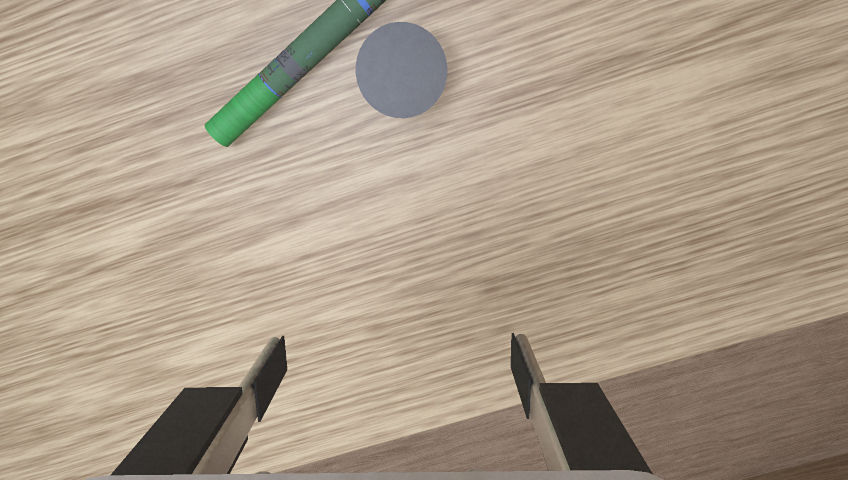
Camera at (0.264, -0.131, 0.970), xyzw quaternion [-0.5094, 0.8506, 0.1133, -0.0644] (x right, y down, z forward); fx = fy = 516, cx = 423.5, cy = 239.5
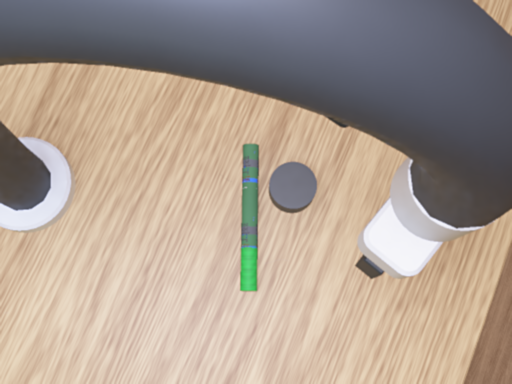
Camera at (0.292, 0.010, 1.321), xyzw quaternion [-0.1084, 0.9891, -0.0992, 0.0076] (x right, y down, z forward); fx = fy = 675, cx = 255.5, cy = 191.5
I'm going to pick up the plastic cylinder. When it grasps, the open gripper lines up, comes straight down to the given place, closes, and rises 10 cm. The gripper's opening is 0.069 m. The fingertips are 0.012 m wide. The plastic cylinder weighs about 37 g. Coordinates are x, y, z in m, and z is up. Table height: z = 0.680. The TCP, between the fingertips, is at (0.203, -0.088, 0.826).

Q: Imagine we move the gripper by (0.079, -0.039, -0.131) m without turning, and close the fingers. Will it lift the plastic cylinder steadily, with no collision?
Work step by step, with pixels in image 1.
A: Open fingertips: (336, 73) and (472, 71)
Their height above the table: 0.015 m
Way in: clear.
The fingers overlap it by 0.011 m from their tips.
Width at the pads: 0.044 m
Once gripped, the pads press on it head-on.
Weight: about 37 g
Center of mass: (402, 72), 0.001 m horizontally from the middle of where it's gripped
The pads can hold that.
Answer: Yes.

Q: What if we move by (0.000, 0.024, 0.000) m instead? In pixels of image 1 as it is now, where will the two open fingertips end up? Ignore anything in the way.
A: (222, 385) and (442, 382)

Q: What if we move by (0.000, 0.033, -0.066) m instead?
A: (263, 313) and (420, 311)
